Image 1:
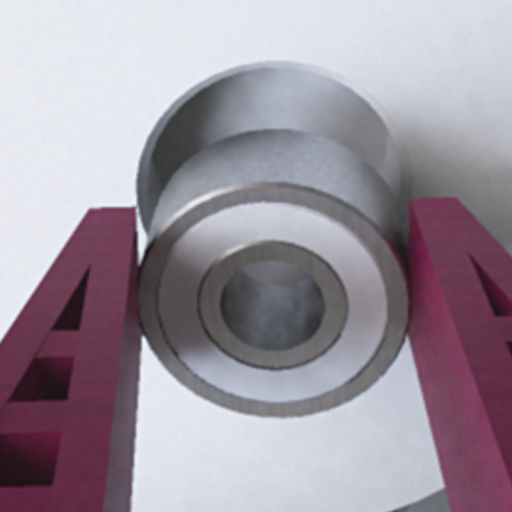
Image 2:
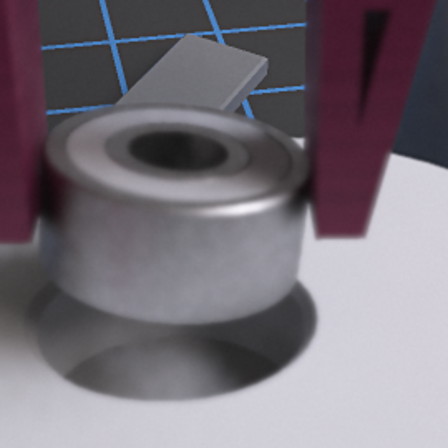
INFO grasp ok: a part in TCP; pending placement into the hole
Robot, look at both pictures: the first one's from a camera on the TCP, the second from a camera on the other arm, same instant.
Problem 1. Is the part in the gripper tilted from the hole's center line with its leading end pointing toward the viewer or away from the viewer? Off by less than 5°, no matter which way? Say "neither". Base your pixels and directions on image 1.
neither
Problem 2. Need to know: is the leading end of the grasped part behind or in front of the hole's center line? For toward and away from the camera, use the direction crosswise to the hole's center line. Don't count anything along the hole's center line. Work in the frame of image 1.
Behind
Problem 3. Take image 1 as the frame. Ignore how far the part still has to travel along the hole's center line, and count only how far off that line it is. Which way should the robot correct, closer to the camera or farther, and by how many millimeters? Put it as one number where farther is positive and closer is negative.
-3.2 mm
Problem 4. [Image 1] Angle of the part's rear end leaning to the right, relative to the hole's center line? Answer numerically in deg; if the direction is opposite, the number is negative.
-6
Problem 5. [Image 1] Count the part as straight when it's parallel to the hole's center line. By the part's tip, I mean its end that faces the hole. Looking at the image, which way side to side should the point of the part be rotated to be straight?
Left
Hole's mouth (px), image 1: [275, 189]
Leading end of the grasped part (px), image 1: [278, 244]
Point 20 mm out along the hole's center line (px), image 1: [289, 316]
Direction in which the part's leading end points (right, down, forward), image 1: [0.07, -0.36, 0.93]
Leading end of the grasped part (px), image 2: [169, 253]
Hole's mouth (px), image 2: [170, 313]
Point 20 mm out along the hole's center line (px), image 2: [162, 90]
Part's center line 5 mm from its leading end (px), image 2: [173, 201]
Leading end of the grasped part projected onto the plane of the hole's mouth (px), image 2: [170, 293]
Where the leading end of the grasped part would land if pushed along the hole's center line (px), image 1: [276, 221]
